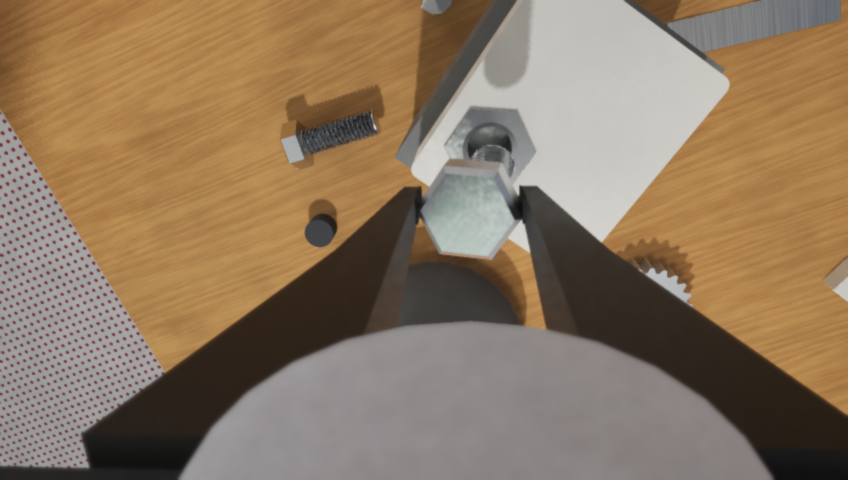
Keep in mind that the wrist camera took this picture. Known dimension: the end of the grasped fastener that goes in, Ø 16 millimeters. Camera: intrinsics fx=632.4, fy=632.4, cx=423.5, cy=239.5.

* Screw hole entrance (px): [489, 149]
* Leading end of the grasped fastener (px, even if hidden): [492, 166]
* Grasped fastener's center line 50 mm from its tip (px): [469, 209]
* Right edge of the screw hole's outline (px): [512, 150]
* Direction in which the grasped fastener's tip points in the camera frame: [0.22, -0.34, 0.91]
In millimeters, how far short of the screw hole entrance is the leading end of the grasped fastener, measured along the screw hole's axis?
Can't tell exactly when looking along the axis: roughly 10 to 36 mm. A look from the side would settle it.
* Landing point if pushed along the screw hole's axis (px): [489, 148]
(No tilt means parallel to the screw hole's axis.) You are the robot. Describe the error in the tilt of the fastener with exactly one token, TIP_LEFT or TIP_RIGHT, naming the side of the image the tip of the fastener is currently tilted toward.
TIP_RIGHT
